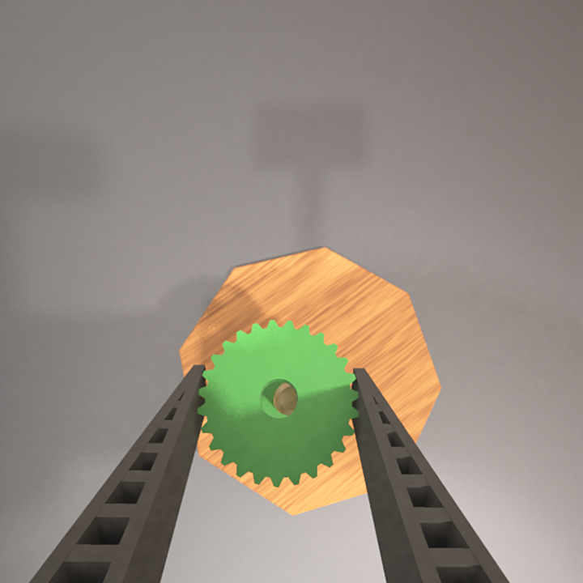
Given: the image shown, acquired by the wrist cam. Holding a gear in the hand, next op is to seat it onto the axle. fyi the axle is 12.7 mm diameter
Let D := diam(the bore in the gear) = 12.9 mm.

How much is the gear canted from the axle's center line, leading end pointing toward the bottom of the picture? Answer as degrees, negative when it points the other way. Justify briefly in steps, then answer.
Leading end at (278, 399)
10 mm back along its center line: (278, 397)
If it were straight, that would be at (279, 399)
The difference has a component of 1.8 px toward the top of the picture
At about 3.13 px/mm, that's 1.8 / 3.13 = 0.6 mm
Its tail end leans asin(0.6 / 10) = 3° that way, so its leading end points toward the bottom of the picture
Answer: 3
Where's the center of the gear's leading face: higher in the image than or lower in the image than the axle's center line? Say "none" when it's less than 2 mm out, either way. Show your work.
Leading end at (278, 399), axle at (291, 398)
Gap along the axis ≈ 8.8 mm
Pushed straight on, it lands at (278, 400)
Its miss has a component of 1.8 px toward the bottom of the picture
Scale that way ≈ 2.76 px/mm
Offset = 1.8 / 2.76 = 0.7 mm
Answer: none
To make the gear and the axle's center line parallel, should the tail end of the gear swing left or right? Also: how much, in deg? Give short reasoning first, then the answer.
Leading end at (278, 399)
10 mm back along its center line: (278, 397)
If it were straight, that would be at (279, 399)
The difference has a component of 0.5 px left
At about 3.02 px/mm, that's 0.5 / 3.02 = 0.2 mm
Its tail end leans asin(0.2 / 10) = 1° that way, so its leading end points right
Answer: right, 1 degree
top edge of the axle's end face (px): (291, 386)
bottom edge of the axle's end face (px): (291, 410)
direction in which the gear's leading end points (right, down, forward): [-0.03, 0.33, 0.94]
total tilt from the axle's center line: 3 degrees
